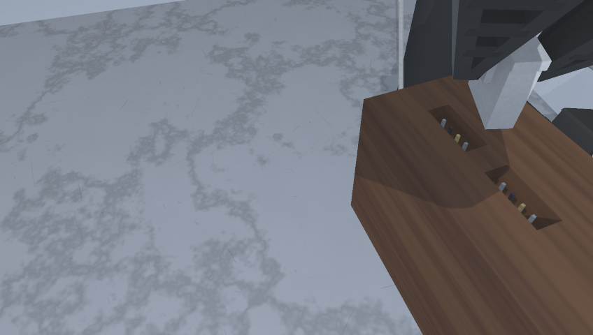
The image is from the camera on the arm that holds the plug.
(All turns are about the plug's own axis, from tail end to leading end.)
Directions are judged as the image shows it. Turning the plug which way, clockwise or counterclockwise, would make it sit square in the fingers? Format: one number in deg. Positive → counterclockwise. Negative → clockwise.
0
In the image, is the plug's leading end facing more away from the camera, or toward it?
away
